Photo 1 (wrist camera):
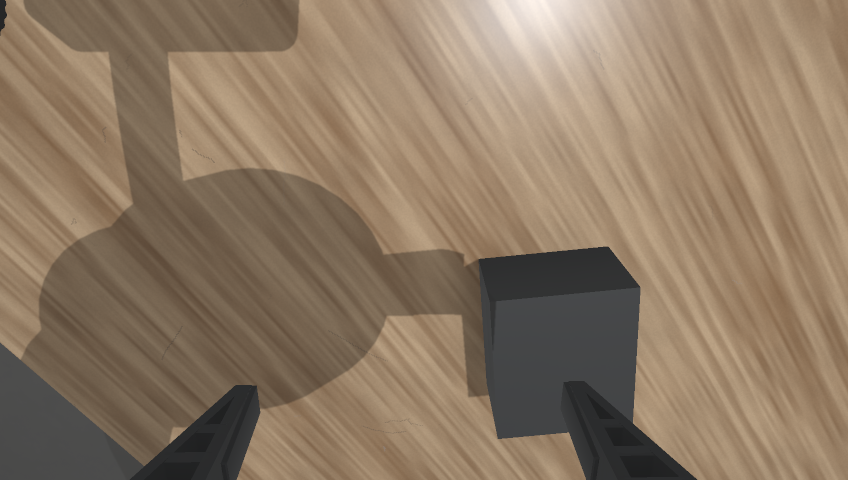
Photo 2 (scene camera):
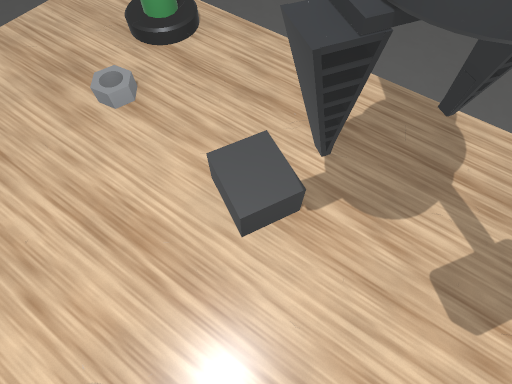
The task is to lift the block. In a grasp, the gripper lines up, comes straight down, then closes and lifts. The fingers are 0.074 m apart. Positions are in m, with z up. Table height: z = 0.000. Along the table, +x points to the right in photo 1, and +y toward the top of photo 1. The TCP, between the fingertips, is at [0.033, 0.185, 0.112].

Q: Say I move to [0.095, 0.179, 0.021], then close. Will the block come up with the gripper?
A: No.
